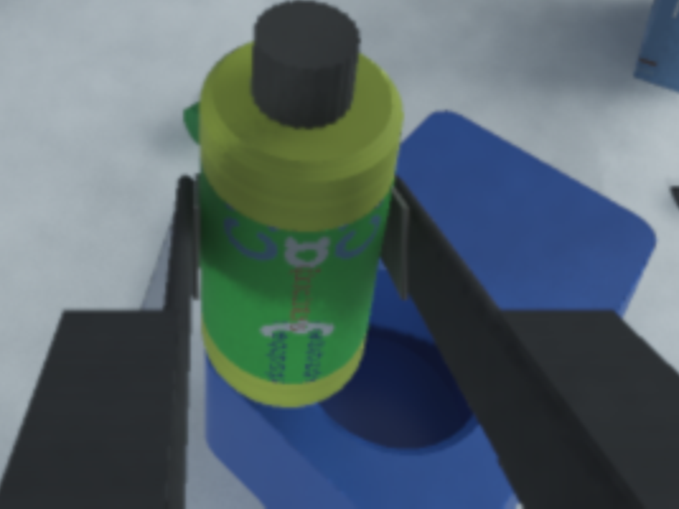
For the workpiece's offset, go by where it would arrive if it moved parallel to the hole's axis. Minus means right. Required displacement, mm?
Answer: -21.4 mm

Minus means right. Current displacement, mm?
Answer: 21.4 mm

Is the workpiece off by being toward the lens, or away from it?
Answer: Toward the lens, 8.8 mm.

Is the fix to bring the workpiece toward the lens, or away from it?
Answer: Away from the lens, 8.8 mm.
